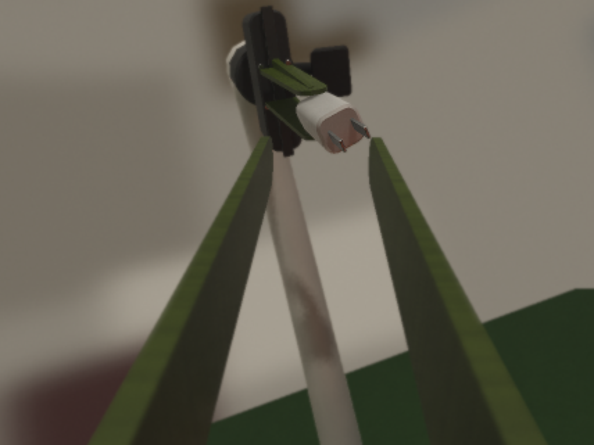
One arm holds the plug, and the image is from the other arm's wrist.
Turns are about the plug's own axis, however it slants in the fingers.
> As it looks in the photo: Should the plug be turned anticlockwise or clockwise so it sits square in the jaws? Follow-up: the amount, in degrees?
19 degrees clockwise

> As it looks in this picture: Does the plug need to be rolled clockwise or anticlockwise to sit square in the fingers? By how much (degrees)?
19 degrees clockwise

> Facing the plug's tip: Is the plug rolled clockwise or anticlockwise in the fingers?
Anticlockwise
